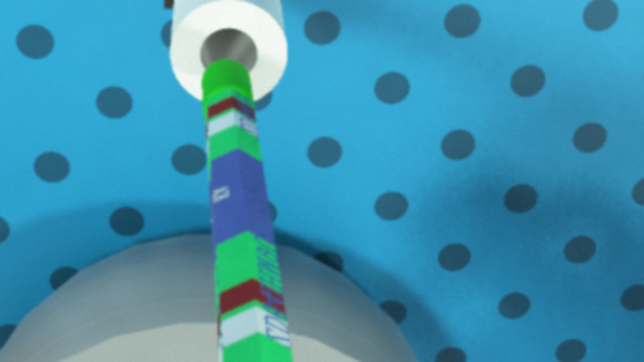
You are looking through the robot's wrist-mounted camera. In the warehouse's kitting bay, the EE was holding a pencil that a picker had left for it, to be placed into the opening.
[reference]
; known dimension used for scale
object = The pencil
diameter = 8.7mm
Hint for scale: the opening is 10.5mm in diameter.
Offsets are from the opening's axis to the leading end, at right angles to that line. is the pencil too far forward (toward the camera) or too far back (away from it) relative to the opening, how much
too far back, 1.3 mm

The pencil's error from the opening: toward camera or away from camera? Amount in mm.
Away from camera, 1.3 mm.

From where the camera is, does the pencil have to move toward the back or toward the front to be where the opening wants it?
front

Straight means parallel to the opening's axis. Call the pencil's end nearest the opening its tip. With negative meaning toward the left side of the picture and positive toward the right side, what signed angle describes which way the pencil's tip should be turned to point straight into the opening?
+2°

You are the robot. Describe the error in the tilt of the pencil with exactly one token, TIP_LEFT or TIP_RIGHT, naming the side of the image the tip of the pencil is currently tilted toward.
TIP_LEFT

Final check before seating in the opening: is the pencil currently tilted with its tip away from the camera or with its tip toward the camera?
It is tilted with its tip 3° away from the camera.

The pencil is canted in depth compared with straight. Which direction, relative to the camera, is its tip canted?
Away from the camera

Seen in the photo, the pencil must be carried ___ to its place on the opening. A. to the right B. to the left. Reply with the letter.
A

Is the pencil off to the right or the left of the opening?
It's off to the left.

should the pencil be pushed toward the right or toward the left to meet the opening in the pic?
toward the right
